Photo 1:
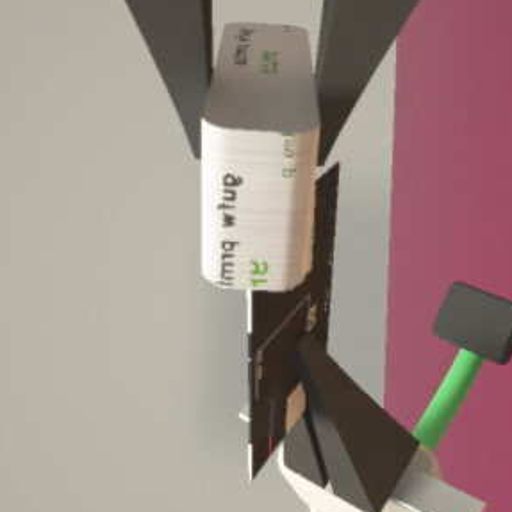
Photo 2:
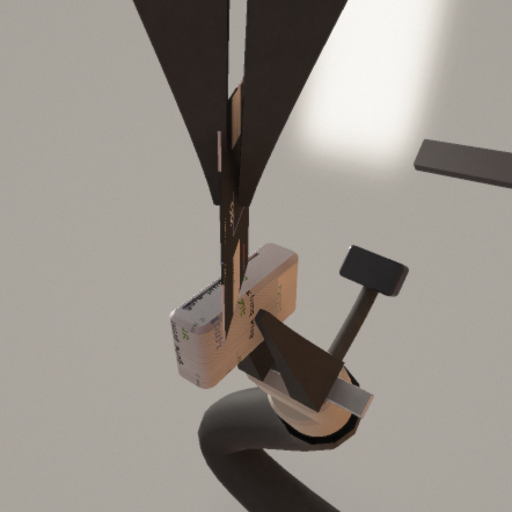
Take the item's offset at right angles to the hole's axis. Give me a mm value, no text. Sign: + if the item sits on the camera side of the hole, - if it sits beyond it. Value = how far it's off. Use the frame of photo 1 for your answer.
-11.6
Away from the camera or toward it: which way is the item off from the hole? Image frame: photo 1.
away
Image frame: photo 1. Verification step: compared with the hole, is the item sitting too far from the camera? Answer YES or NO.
YES
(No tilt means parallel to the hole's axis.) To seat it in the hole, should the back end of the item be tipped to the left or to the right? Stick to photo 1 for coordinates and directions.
left
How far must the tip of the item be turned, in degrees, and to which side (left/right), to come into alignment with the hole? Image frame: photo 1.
3 degrees, right
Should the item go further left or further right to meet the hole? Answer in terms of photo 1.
left
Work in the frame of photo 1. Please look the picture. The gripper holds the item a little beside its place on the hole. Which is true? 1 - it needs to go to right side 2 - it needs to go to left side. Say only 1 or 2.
2
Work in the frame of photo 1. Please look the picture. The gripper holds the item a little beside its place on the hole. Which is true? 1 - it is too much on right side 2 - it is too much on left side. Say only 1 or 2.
1
